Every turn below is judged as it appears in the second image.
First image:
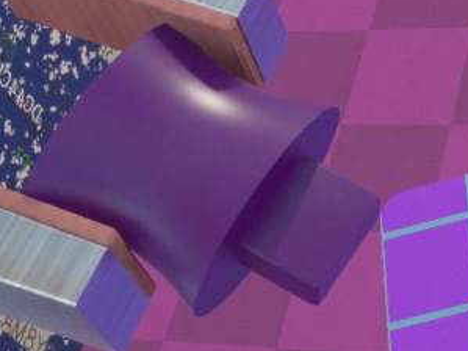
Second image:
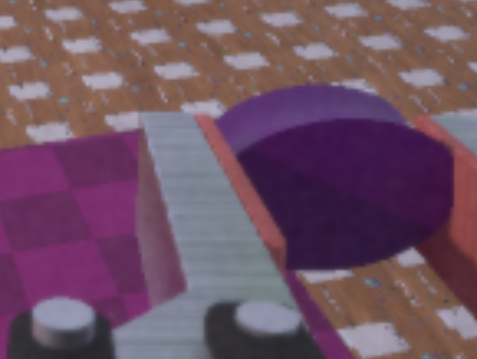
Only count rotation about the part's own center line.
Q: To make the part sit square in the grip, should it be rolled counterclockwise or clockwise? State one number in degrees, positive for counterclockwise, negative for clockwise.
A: -12
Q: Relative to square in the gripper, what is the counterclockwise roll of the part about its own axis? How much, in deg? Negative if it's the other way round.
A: 12
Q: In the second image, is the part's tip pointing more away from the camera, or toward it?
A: Away
